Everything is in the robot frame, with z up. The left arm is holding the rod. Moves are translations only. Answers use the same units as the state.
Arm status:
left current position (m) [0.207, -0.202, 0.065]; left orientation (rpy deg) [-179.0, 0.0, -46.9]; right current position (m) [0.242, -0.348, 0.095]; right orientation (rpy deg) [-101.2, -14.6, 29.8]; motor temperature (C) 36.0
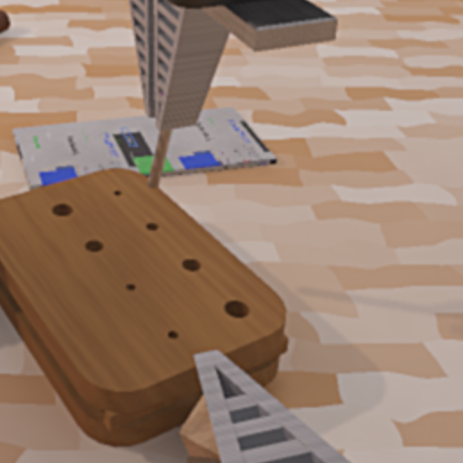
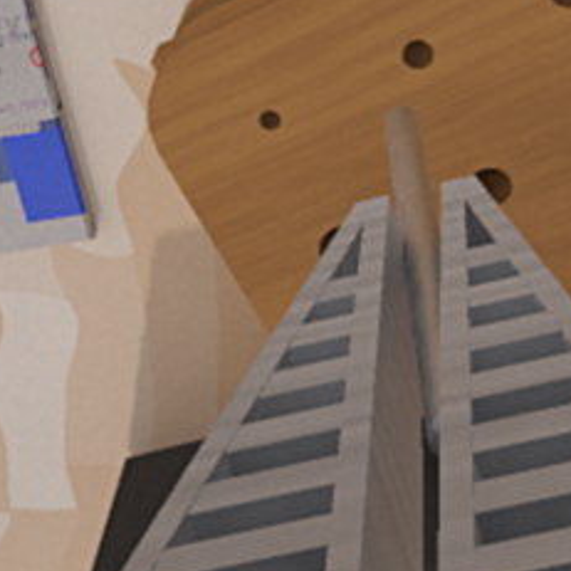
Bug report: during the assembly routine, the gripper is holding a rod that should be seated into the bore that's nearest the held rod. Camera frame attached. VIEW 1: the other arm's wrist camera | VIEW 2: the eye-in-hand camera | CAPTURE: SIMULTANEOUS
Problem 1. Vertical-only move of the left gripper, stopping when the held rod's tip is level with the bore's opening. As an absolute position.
[0.207, -0.202, 0.050]
